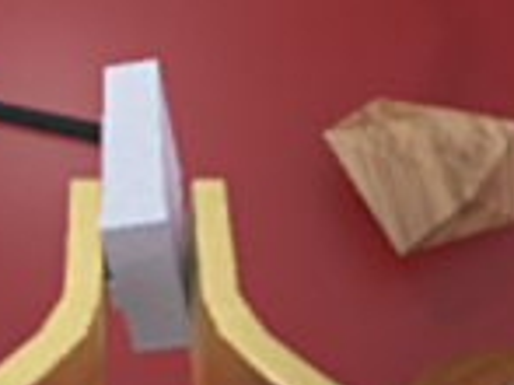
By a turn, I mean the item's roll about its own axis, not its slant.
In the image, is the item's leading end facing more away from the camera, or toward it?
Away
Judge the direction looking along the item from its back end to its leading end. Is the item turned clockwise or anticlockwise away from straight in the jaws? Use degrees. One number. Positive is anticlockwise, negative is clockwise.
11
